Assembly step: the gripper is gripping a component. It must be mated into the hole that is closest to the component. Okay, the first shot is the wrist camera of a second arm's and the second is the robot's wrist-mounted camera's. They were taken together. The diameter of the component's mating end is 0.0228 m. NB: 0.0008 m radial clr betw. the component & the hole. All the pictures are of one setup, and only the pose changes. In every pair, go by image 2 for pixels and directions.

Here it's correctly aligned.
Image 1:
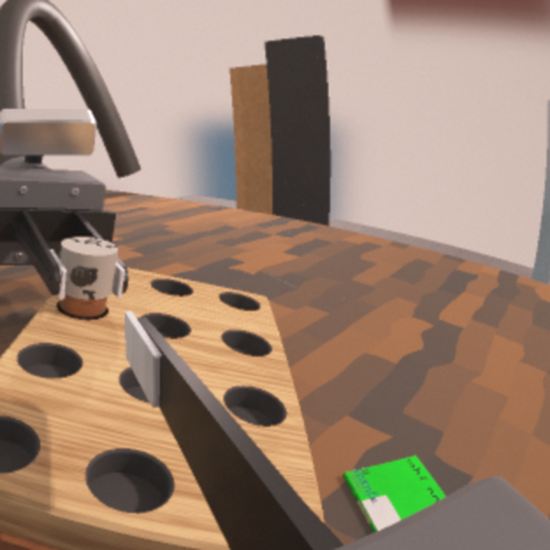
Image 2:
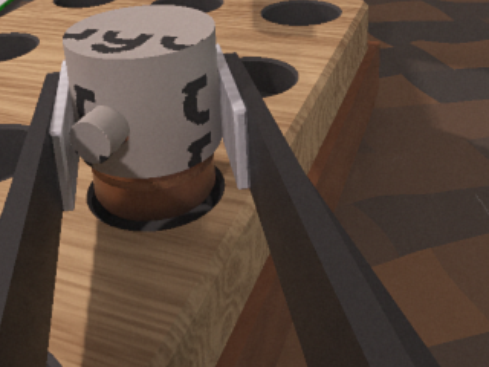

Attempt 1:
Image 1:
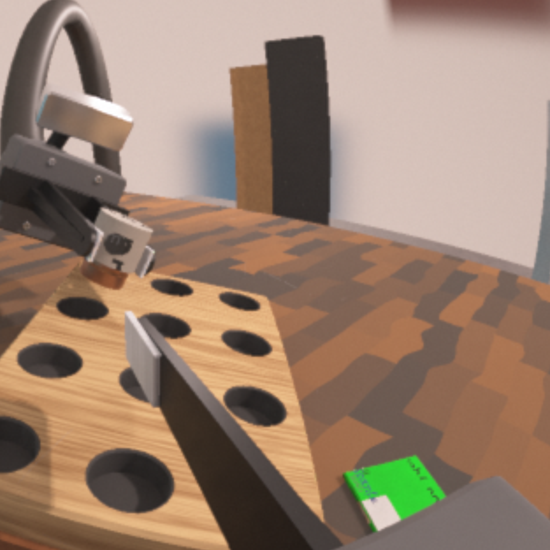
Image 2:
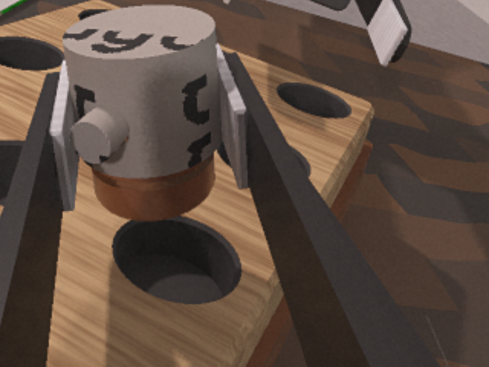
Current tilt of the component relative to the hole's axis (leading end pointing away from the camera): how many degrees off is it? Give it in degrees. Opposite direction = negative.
+3
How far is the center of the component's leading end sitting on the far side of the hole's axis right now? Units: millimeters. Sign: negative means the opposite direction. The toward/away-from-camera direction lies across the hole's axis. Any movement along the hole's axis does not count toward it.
-2
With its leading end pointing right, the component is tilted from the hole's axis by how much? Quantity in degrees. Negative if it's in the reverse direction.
+17
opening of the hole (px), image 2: (177, 254)
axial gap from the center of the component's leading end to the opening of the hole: 15 mm

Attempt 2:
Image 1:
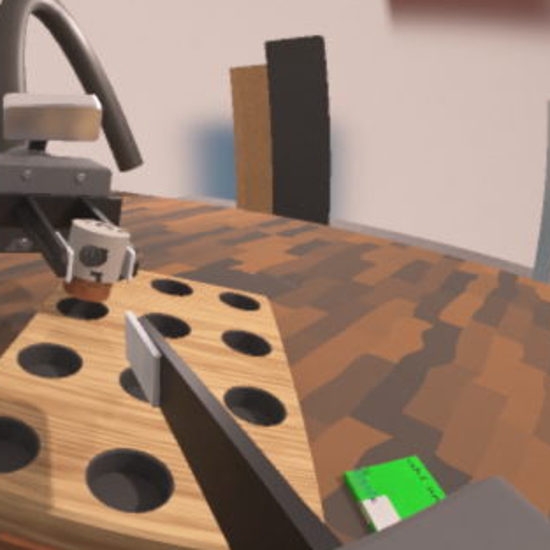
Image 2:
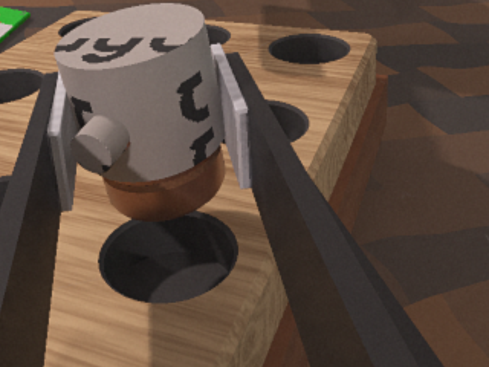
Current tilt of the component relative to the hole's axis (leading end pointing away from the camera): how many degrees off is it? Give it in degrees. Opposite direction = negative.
+2
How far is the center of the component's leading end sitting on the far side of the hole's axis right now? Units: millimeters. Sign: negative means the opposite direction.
+6
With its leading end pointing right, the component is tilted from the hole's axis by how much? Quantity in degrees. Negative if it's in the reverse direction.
+7
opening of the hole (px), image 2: (168, 251)
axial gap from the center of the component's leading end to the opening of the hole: 11 mm
